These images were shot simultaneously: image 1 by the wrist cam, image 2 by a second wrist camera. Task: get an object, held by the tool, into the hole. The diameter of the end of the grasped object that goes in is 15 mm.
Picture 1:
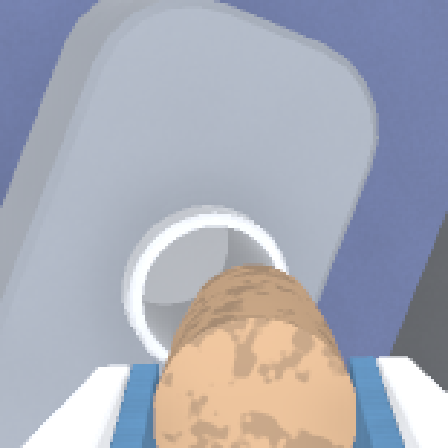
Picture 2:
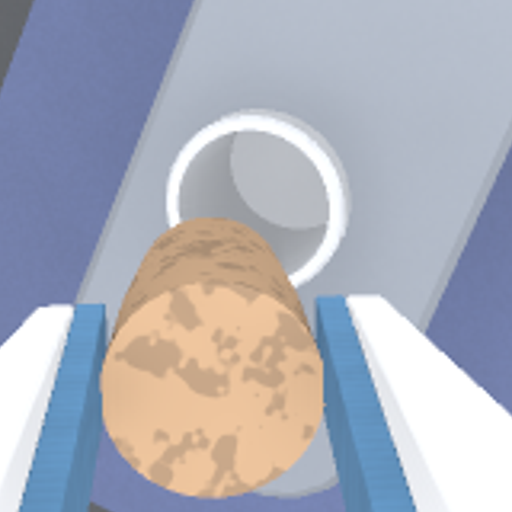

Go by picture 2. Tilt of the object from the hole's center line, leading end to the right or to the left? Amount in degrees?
Left, 16 degrees
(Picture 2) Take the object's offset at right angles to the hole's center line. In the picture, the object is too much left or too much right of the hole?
Too much right
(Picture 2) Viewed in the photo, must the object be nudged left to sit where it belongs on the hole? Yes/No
Yes
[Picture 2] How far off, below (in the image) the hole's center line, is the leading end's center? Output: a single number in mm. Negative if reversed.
+2.5
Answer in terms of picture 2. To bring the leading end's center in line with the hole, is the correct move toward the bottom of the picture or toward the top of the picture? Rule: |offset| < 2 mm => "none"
Up
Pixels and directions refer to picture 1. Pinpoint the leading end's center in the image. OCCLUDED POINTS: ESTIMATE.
x=252, y=328
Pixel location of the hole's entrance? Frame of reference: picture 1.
x=211, y=295
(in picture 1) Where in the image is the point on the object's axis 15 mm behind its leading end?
x=254, y=384
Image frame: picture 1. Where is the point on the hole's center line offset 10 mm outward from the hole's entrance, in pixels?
x=235, y=322
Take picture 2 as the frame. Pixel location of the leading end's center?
x=210, y=287
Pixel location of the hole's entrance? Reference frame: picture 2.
x=252, y=206
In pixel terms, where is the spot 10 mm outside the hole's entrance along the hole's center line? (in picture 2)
x=228, y=231
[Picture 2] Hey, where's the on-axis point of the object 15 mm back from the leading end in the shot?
x=212, y=352
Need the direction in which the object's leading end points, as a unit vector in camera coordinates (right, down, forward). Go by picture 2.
[-0.04, -0.14, 0.99]
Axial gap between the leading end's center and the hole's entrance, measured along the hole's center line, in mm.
19.4 mm
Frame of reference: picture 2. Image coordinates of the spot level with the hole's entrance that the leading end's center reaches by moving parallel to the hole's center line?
x=260, y=231
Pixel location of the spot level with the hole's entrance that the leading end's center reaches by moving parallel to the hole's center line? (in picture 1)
x=204, y=273
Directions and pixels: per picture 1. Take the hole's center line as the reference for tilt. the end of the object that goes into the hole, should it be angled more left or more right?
left
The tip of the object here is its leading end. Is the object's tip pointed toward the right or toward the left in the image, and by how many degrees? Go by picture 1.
Toward the right, 16°
